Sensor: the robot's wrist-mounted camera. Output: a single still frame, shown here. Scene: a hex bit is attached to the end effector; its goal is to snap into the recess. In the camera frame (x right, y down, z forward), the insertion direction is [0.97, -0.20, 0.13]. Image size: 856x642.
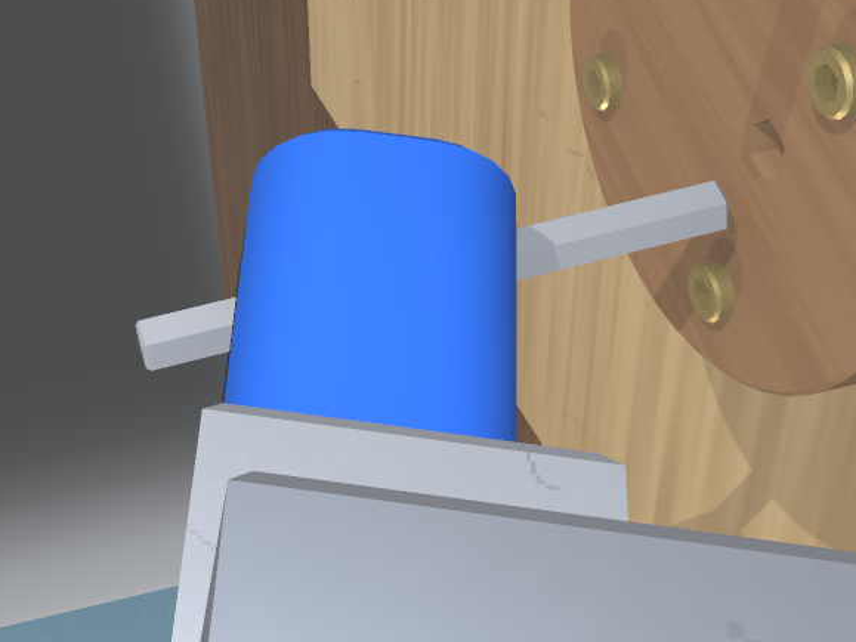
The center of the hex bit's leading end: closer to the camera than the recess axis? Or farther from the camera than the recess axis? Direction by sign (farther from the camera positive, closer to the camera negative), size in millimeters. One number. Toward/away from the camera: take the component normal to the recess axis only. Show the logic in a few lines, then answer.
Leading end at [717, 205], recess at [766, 150]
Gap along the axis ≈ 2.1 mm
Pushed straight in, it lands at [742, 199]
Its miss has a component of 34.4 px farther from the camera
Scale that way ≈ 6.94 px/mm
Offset = 34.4 / 6.94 = 5.0 mm
Answer: 5.0
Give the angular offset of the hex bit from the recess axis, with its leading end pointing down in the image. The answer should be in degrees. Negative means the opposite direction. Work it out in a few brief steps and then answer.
Leading end at [717, 205]
30 mm back along its center line: [346, 296]
If it were straight, that would be at [347, 283]
The difference has a component of 12.4 px down in the image
At about 13.26 px/mm, that's 12.4 / 13.26 = 0.9 mm
Its rear end leans asin(0.9 / 30) = 2° that way, so its leading end points up in the image
Answer: -2
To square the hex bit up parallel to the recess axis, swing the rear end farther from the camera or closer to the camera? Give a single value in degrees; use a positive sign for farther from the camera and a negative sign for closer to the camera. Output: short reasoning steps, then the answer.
If it were straight, the hex bit would be seen about 62° from end-on
It's seen about 65° from end-on
Its rear end leans 65 - 62 = 3° farther from the camera, so its leading end points closer to the camera
Answer: -3
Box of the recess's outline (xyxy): [750, 120, 784, 179]
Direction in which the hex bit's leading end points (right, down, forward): [0.97, -0.23, 0.08]
